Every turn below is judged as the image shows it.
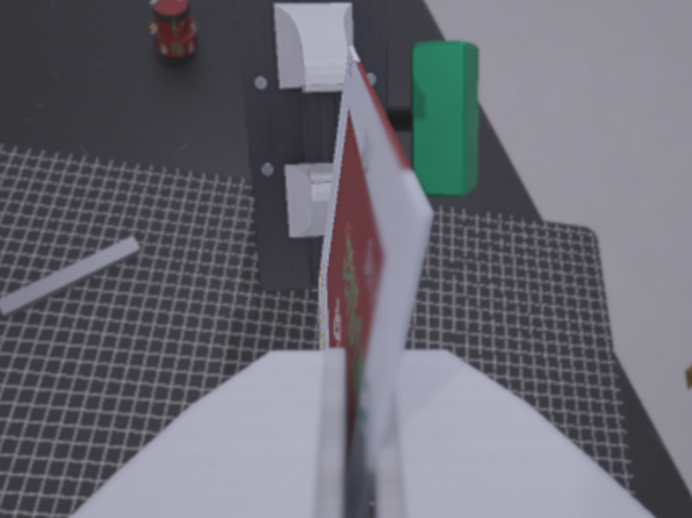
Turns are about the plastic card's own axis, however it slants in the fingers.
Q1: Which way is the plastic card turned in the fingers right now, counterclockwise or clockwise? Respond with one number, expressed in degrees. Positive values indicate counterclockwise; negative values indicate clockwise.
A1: -8
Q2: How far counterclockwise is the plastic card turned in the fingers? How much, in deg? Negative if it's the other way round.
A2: -8
